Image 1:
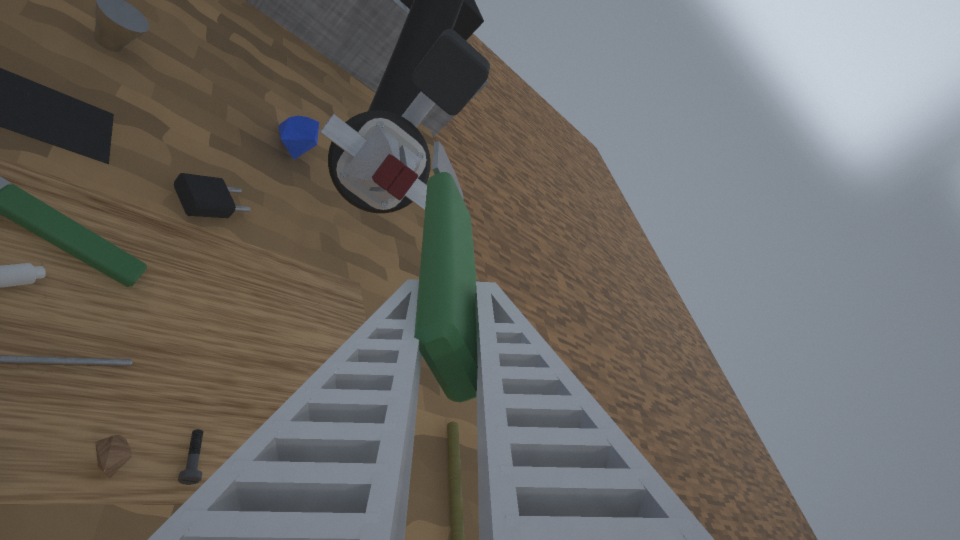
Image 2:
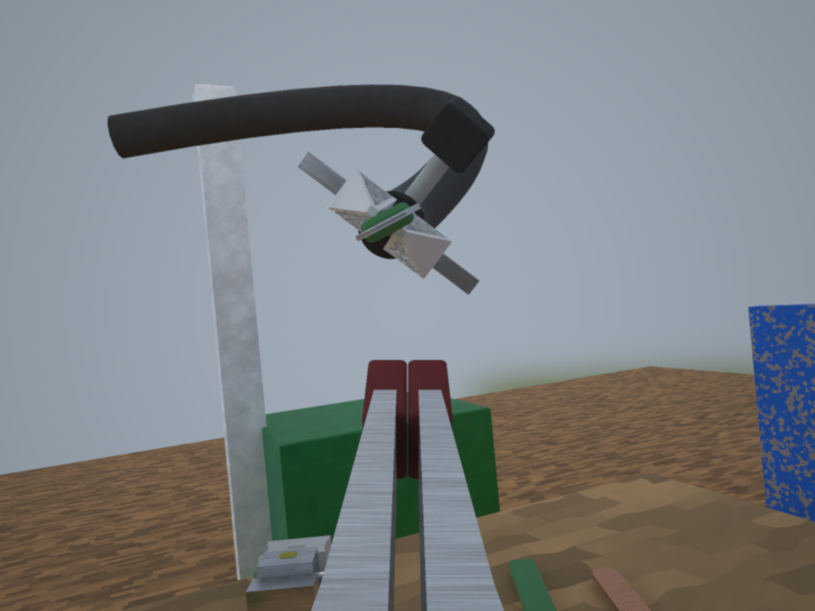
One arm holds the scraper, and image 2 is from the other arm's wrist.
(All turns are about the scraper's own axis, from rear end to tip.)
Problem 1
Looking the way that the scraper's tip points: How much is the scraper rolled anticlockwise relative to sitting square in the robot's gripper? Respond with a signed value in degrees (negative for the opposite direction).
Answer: 26
